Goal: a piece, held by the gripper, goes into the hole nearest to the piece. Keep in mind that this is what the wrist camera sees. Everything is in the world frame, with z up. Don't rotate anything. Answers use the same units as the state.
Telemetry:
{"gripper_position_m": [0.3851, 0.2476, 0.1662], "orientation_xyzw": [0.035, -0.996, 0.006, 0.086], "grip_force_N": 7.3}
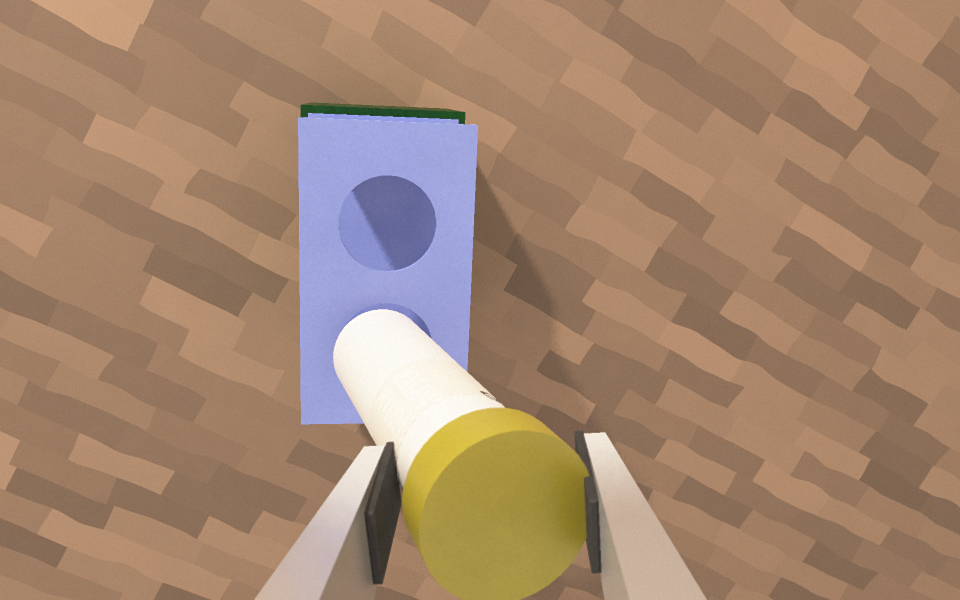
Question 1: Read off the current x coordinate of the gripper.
0.3851 m
